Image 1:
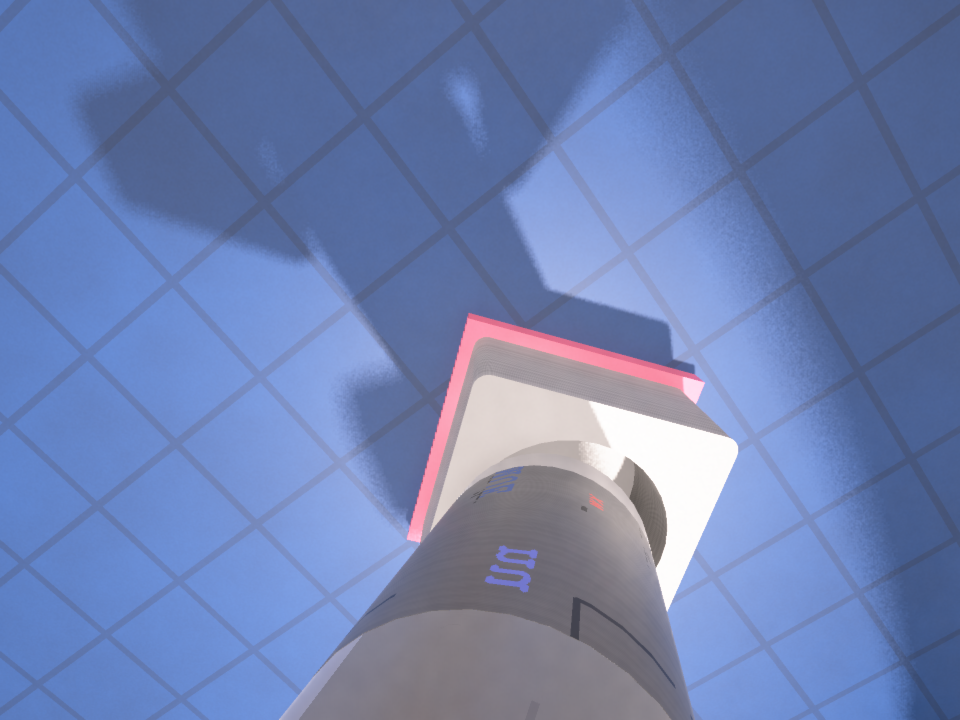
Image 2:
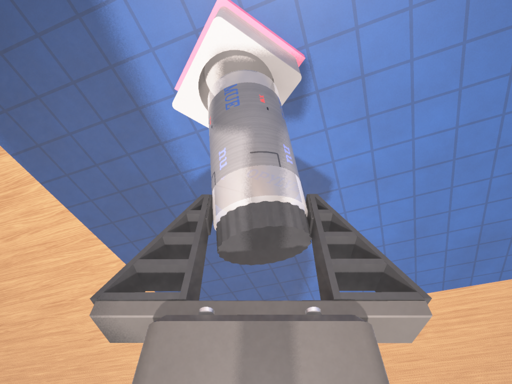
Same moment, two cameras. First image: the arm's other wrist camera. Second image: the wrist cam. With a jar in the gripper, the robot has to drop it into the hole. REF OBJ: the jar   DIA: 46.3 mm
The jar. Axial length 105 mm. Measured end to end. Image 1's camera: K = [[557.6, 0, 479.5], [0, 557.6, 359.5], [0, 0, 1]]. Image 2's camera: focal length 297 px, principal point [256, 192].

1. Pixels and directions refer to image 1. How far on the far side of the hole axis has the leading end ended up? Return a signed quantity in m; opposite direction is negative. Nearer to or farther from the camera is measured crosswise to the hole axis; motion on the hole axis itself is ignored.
-0.0025
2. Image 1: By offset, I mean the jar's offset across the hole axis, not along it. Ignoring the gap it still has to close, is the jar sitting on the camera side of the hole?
Yes
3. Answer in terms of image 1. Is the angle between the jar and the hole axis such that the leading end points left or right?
Right
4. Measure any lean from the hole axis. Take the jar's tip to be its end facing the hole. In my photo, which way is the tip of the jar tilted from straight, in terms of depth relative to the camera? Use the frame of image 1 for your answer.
Away from the camera
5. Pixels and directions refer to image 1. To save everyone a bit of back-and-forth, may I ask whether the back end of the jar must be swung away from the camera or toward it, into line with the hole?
Away
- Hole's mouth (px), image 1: [563, 535]
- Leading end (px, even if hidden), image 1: [545, 550]
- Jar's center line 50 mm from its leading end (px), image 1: [515, 684]
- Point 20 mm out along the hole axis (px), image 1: [576, 591]
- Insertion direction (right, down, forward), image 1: [0.00, -0.28, 0.96]
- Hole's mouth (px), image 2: [236, 90]
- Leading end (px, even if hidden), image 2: [243, 99]
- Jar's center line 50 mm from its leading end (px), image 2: [251, 157]
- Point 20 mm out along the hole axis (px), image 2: [234, 103]
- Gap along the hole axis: 0.0076 m
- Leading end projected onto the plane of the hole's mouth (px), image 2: [243, 94]
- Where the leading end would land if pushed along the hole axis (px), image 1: [541, 531]
